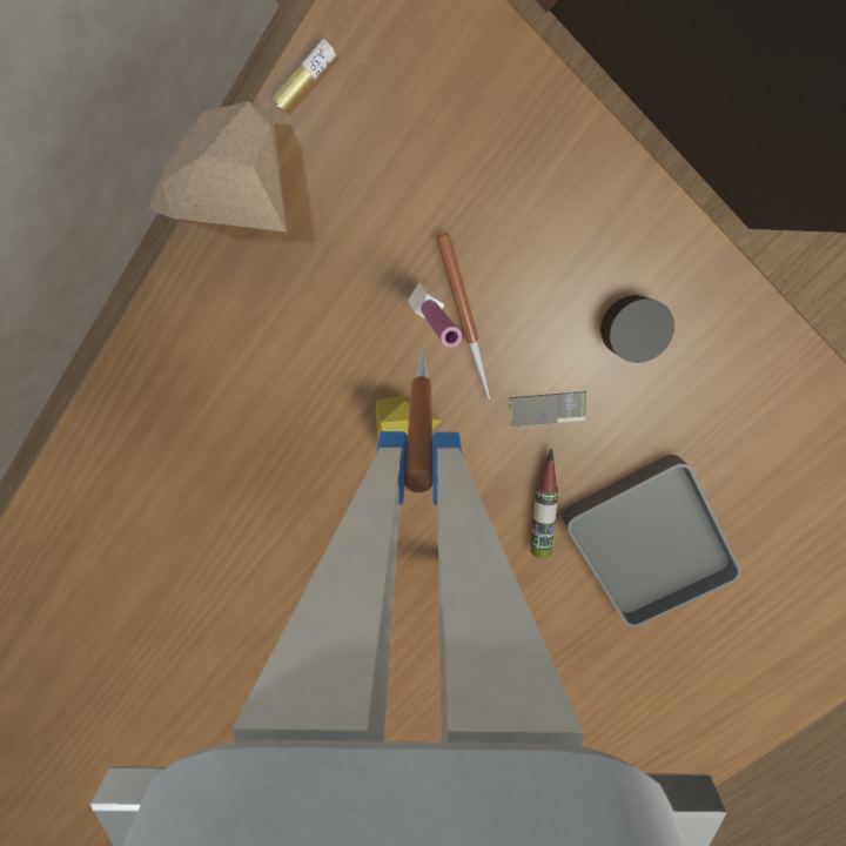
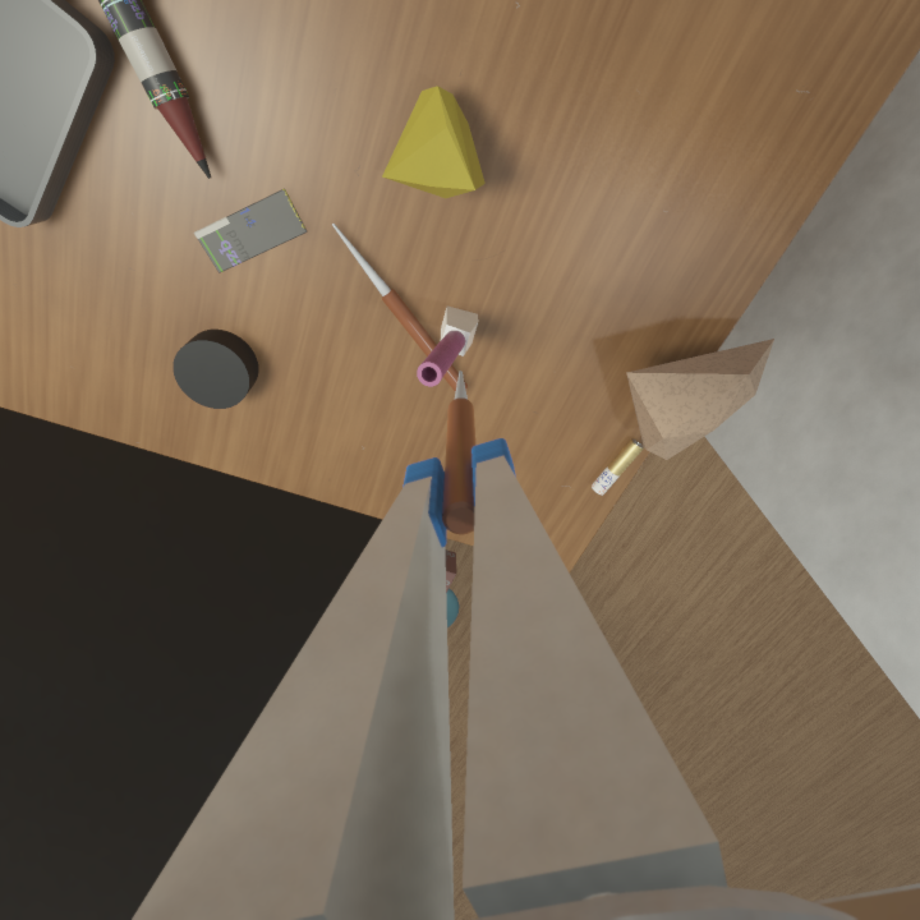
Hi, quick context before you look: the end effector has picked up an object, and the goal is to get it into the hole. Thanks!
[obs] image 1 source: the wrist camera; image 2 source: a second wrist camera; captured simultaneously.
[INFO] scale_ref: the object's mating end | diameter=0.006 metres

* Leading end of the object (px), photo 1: (422, 348)
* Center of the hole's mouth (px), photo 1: (451, 337)
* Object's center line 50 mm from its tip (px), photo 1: (421, 389)
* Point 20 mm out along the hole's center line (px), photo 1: (461, 350)
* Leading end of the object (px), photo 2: (460, 372)
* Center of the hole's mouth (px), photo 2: (429, 374)
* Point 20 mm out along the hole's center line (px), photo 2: (417, 390)
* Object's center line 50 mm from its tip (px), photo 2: (461, 413)
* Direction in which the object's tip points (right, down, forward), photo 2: [0.00, -0.43, 0.90]
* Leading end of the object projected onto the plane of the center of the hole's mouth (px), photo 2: (466, 363)
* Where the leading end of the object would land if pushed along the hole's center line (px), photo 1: (418, 341)
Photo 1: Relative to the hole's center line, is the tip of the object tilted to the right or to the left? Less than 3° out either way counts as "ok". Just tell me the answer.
Right
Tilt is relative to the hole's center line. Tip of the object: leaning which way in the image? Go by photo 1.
Right
